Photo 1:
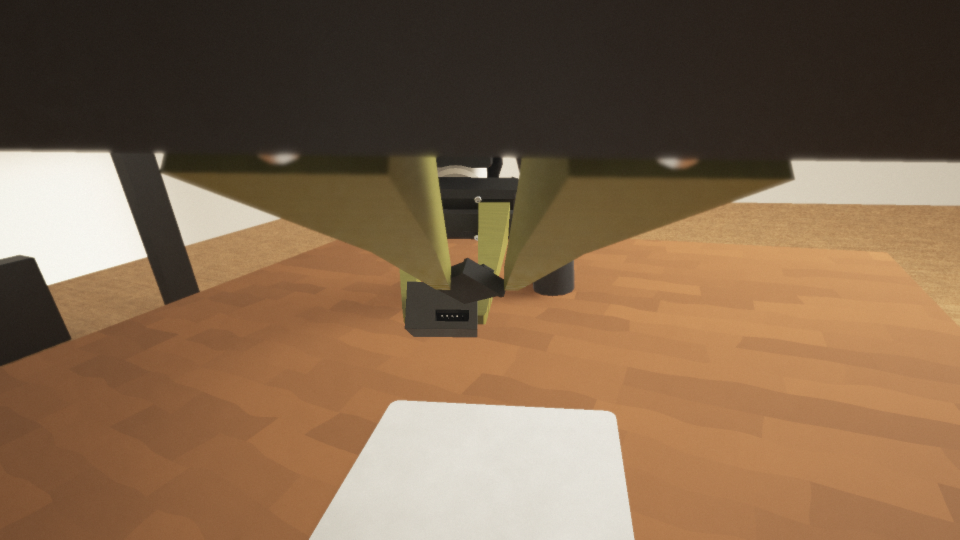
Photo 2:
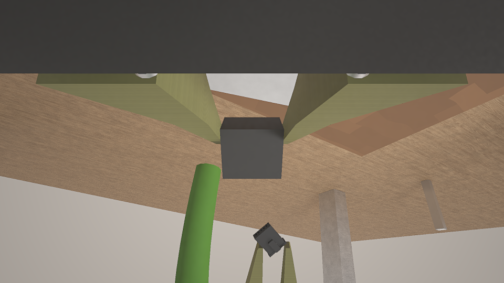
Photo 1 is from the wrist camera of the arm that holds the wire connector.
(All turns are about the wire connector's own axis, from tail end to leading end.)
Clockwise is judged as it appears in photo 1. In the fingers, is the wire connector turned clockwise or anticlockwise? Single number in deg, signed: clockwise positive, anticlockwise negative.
20
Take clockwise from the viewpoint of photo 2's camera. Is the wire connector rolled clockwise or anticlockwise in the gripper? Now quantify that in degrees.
20° anticlockwise
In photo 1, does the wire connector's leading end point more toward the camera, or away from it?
Away
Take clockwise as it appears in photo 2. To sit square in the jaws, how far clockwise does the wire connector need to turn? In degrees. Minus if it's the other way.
20
